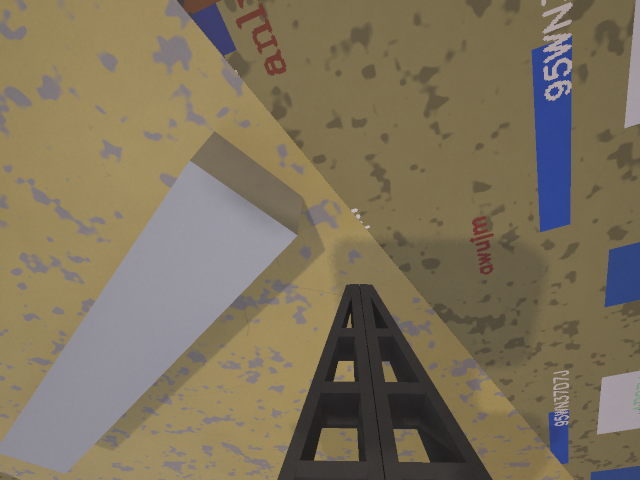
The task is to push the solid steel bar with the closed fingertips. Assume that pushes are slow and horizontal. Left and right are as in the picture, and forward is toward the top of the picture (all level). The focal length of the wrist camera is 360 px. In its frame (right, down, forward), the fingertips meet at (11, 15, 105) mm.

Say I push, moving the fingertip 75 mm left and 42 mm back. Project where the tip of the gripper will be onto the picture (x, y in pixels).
(142, 374)

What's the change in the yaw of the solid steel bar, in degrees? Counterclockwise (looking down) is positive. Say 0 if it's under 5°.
0
